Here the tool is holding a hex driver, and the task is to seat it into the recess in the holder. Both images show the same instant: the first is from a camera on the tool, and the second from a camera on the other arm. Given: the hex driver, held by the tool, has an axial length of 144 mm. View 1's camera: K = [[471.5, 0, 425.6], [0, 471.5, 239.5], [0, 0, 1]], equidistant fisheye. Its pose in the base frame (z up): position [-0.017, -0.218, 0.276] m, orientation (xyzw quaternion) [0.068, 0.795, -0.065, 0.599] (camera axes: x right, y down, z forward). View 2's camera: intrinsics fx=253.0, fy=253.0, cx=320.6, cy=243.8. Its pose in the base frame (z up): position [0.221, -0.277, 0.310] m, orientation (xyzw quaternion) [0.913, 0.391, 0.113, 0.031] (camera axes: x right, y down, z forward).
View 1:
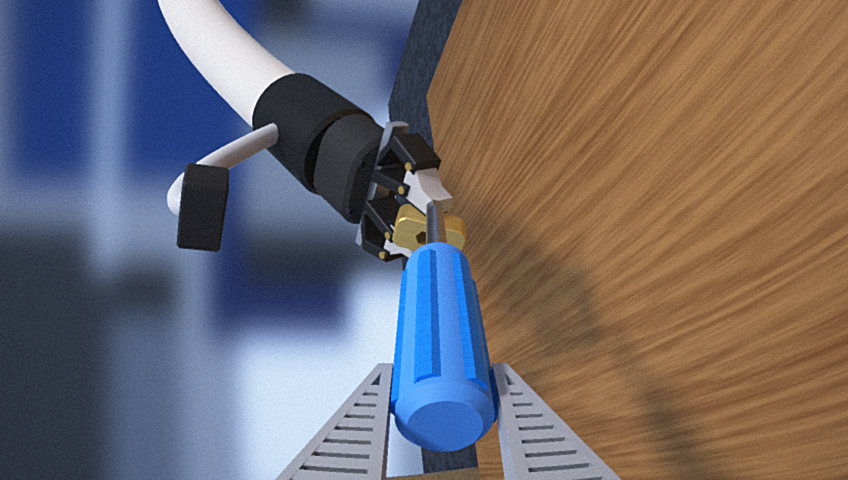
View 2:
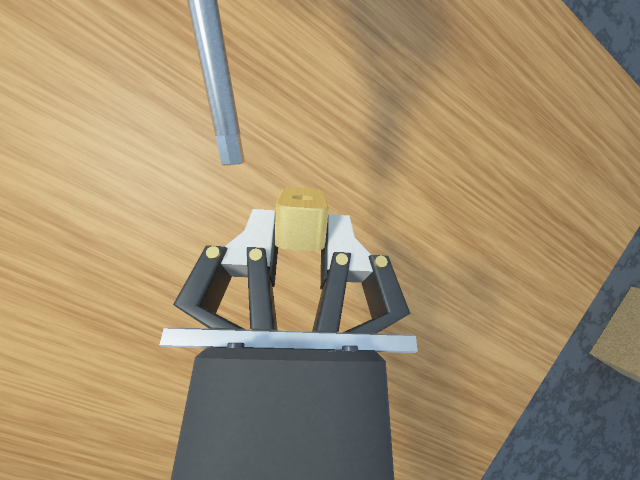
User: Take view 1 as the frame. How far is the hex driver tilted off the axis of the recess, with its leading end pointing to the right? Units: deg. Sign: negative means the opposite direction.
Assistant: -2
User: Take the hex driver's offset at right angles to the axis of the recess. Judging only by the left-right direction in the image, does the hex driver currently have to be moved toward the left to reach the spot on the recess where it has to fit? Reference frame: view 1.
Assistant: Yes
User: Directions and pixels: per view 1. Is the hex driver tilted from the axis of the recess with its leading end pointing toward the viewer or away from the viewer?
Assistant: away
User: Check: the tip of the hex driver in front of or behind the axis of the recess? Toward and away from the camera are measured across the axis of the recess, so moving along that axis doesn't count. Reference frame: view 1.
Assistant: in front
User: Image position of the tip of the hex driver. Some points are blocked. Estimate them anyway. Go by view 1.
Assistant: (434, 206)
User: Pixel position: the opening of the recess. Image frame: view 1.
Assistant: (424, 238)
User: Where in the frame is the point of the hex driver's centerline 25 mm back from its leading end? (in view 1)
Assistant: (435, 226)
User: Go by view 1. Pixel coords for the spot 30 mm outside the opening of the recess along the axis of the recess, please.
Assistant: (421, 271)
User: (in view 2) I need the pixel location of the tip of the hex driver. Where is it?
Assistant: (233, 164)
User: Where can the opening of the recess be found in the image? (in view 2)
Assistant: (302, 197)
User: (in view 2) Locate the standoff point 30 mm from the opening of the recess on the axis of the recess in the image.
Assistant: (307, 115)
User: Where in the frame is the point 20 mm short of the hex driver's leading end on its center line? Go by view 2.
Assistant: (222, 103)
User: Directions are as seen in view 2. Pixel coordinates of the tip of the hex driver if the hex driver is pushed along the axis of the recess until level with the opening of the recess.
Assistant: (234, 193)
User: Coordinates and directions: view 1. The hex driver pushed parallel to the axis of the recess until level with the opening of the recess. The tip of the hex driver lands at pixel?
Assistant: (435, 196)
